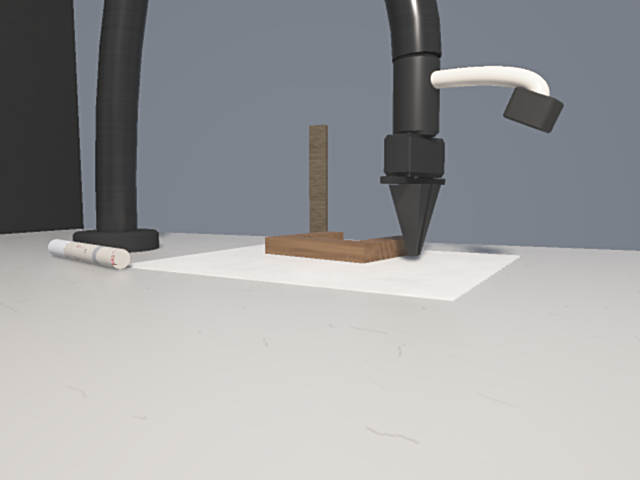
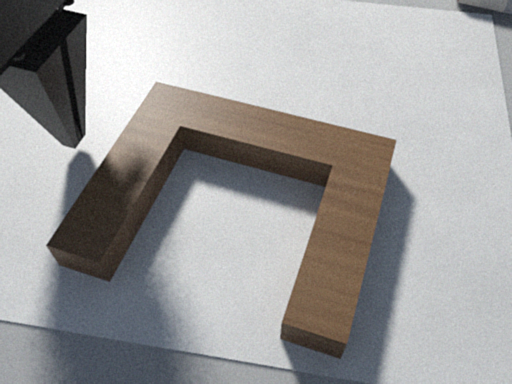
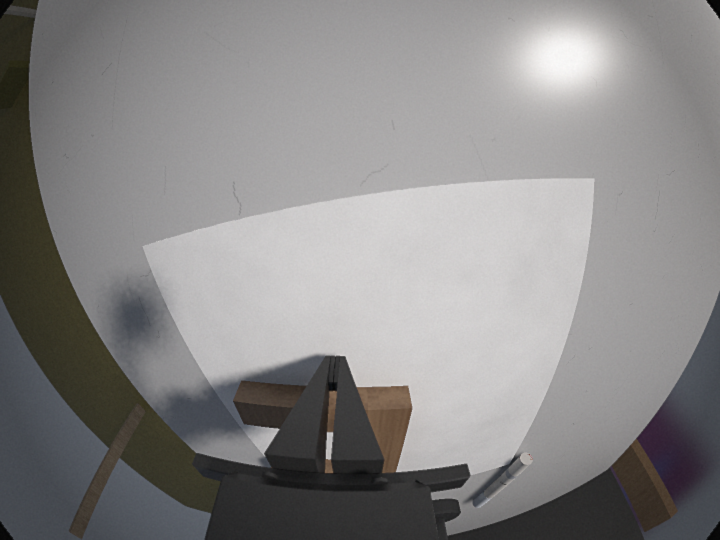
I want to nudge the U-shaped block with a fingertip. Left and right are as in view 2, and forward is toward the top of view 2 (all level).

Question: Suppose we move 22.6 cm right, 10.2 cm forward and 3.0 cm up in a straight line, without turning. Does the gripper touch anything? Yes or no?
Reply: Yes
